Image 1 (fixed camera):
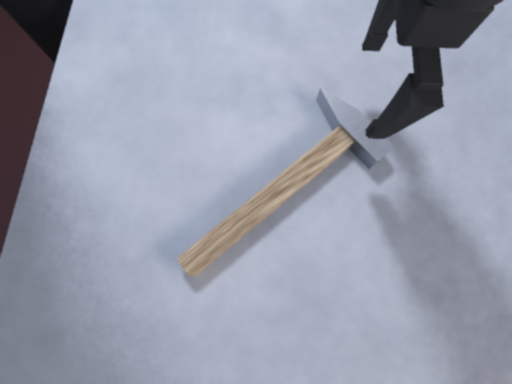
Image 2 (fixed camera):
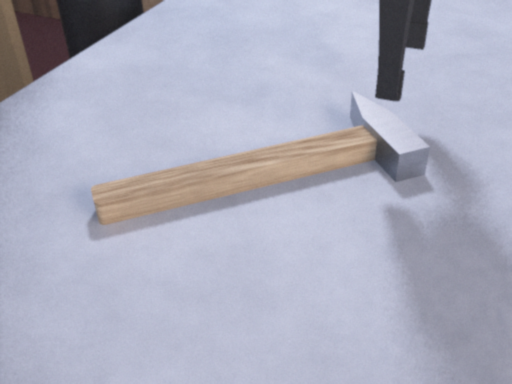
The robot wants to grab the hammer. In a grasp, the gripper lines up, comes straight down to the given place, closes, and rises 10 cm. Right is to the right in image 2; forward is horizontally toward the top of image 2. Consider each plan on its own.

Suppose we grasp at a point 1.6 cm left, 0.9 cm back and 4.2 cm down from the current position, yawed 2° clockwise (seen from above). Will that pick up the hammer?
Yes

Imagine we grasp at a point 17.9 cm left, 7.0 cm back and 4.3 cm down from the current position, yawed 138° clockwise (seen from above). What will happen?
It swings in the fingers, since they grip too far from its center of mass.

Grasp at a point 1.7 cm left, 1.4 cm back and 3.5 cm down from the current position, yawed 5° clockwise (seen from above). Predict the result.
It's held firmly, and lifts cleanly.

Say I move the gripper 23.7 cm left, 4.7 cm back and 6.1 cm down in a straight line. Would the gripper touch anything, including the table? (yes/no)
yes

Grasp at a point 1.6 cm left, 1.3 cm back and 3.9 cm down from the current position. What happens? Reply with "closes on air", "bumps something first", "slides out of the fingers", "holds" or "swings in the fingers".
holds

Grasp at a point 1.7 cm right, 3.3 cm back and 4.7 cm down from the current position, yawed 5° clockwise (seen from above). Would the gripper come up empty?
Yes

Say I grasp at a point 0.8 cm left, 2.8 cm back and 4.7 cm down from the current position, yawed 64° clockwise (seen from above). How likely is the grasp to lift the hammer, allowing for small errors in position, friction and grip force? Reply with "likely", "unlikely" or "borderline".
unlikely

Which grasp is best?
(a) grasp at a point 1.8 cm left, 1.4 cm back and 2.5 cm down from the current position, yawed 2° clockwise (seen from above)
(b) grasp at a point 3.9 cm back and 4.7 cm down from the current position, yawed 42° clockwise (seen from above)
(b)

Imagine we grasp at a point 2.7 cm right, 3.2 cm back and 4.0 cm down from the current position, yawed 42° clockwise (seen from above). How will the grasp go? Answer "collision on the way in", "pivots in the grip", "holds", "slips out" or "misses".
collision on the way in

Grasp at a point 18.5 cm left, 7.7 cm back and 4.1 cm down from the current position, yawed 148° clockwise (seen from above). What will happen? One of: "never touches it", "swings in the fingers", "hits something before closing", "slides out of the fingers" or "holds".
swings in the fingers
